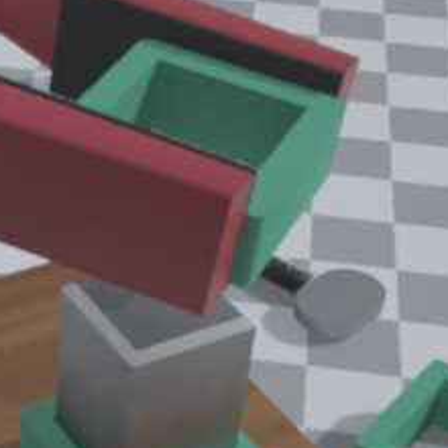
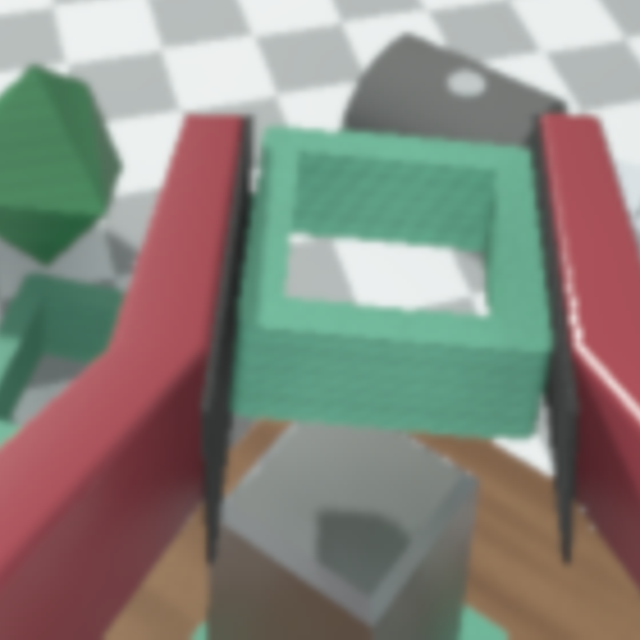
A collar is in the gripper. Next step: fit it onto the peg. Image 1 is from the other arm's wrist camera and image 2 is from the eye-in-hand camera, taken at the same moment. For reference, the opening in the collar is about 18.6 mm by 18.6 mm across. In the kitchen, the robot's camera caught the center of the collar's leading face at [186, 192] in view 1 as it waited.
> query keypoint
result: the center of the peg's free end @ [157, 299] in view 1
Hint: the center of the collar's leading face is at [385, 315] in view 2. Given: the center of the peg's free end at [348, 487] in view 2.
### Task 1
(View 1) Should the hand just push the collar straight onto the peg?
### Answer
No. Swing the collar's tail end 2 deg to the left and 3 deg further from the camera, pivoting on its bottom. Turn it 33 deg clockwise, as seen from its tail end. Move the collar 2 mm to the left and 3 mm further from the camera. Then push it straight on.
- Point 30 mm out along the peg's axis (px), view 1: [180, 81]
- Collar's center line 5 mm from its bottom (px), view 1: [192, 155]
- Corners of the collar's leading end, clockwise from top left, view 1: [135, 106], [332, 173], [247, 292], [33, 212]
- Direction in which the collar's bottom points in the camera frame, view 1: [-0.04, 0.71, 0.71]
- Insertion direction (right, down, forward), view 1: [-0.01, 0.75, 0.66]
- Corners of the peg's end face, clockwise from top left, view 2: [330, 389], [463, 472], [369, 598], [230, 502]
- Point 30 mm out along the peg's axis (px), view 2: [370, 233]
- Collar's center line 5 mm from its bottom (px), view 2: [391, 271]
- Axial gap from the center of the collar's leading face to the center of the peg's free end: 18 mm
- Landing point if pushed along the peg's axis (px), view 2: [371, 460]
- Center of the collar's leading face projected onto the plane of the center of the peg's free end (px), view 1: [172, 315]
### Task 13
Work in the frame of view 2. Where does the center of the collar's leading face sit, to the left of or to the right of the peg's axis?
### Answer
Right
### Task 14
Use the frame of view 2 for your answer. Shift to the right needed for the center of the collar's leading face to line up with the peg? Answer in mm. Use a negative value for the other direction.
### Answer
-2
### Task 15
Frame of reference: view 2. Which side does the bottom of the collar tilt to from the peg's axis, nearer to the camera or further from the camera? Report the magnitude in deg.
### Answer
Nearer, 3 deg
